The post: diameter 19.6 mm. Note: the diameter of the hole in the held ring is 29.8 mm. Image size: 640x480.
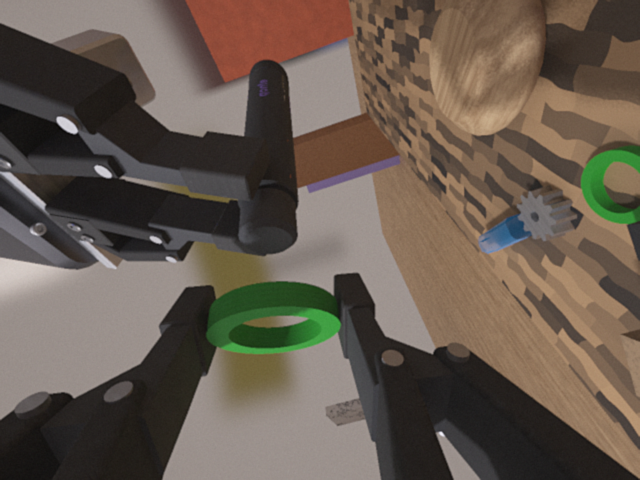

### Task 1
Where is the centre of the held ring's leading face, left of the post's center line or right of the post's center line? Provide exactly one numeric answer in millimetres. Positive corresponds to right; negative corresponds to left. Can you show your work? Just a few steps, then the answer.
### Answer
Leading end at [276, 311], post at [268, 241]
Gap along the axis ≈ 18.0 mm
Pushed straight on, it lands at [275, 266]
Its miss has a component of 6.5 px right
Scale that way ≈ 2.85 px/mm
Offset = 6.5 / 2.85 = 2.3 mm
Answer: 2.3

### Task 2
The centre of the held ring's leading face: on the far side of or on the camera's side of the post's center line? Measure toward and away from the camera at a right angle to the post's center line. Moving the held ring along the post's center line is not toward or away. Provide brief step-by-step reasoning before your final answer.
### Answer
Leading end at [276, 311], post at [268, 241]
Gap along the axis ≈ 18.0 mm
Pushed straight on, it lands at [275, 266]
Its miss has a component of 24.7 px away from the camera
Scale that way ≈ 1.55 px/mm
Offset = 24.7 / 1.55 = 15.9 mm
Answer: far side

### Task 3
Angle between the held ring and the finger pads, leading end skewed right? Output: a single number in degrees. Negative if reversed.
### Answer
0

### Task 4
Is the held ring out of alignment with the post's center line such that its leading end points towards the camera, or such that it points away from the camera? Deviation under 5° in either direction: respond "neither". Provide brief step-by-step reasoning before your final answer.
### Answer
If it were straight, the held ring would be seen about 68° from end-on
It's seen about 67° from end-on
Its tail end leans 68 - 67 = 1° towards the camera, so its leading end points away from the camera
Answer: neither

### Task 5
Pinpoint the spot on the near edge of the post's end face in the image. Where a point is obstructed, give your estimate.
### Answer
[268, 226]

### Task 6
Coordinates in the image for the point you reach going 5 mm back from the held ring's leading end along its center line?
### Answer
[276, 325]

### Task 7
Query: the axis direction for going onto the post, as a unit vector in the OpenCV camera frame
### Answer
[-0.12, -0.80, 0.58]

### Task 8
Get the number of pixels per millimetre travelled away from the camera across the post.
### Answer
1.8

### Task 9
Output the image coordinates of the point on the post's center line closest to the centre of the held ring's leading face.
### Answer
[268, 290]
